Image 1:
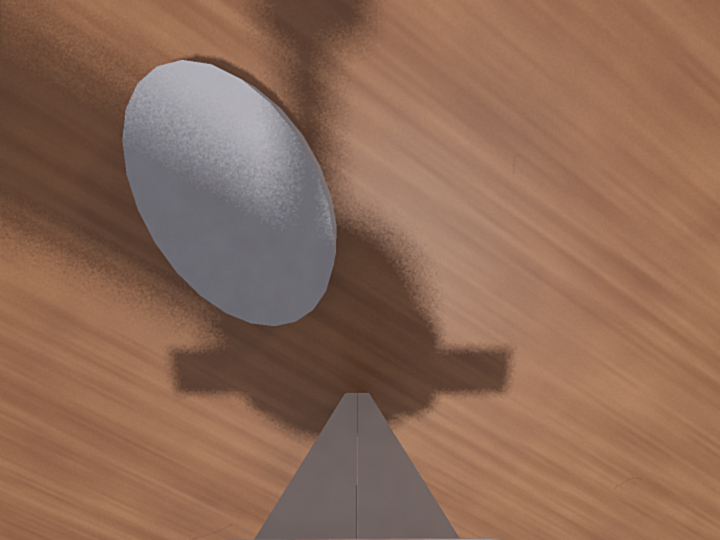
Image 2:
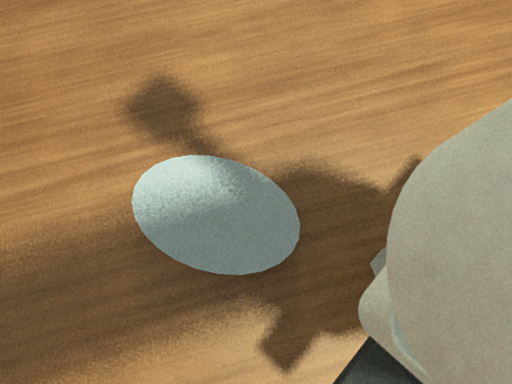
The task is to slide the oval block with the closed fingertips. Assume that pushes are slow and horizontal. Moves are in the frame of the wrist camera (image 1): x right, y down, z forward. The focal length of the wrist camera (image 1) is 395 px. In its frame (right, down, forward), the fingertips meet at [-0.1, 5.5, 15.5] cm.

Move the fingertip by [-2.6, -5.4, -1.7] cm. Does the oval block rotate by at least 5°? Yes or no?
No

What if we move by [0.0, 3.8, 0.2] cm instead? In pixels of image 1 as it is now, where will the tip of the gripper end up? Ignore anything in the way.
[357, 504]

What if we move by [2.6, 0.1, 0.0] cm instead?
[423, 413]
